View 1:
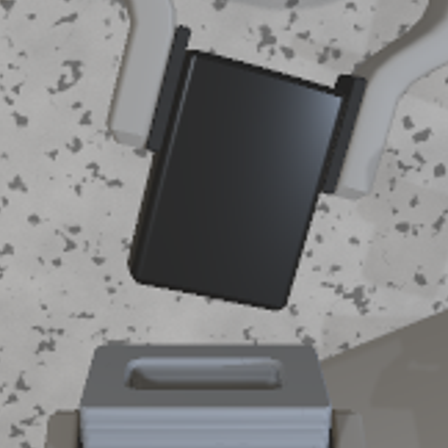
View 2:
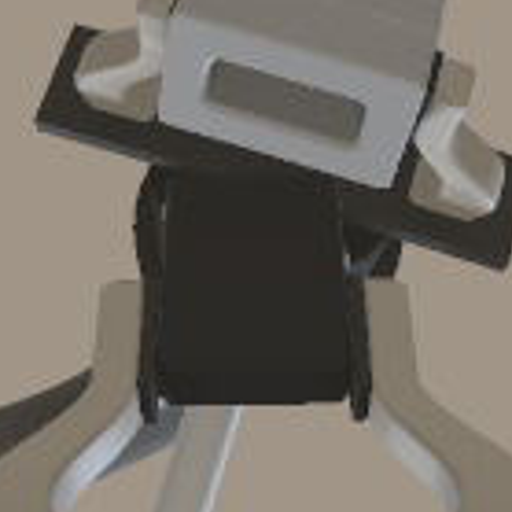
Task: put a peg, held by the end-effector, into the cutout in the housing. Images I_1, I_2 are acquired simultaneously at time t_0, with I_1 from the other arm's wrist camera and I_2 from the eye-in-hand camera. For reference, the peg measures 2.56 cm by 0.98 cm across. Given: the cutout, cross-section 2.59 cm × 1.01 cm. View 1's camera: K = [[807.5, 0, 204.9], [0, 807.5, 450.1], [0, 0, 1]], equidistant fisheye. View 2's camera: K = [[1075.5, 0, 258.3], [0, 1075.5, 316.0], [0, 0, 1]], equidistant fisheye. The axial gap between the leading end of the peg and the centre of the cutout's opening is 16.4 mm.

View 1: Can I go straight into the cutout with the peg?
Not yet. Swing the peg's tail end 14 deg left and 6 deg towards the camera, pivoting on its leading end. Turn it 9 deg clockwise, as seen from its tail end. Shift the peg 3.4 mm away from the camera. Then guide it straight in.
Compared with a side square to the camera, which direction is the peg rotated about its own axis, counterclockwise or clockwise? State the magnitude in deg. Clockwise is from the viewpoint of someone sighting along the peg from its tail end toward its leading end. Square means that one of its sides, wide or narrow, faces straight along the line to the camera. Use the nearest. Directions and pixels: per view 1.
counterclockwise, 14 deg
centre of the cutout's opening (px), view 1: [205, 373]
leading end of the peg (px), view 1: [204, 290]
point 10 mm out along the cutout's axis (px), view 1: [205, 319]
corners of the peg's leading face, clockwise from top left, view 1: [131, 271], [266, 298], [278, 312], [136, 283]
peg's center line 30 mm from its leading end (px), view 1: [254, 108]
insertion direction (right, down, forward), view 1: [0.00, 0.85, 0.53]
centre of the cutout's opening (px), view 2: [283, 105]
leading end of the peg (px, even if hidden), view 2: [253, 192]
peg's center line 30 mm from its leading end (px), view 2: [254, 349]
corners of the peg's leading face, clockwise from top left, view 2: [175, 175], [330, 174], [327, 209], [178, 210]
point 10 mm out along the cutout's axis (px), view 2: [267, 148]
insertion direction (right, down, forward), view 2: [0.26, -0.79, 0.56]
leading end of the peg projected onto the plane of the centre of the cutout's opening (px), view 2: [279, 119]
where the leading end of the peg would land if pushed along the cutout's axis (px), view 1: [204, 382]
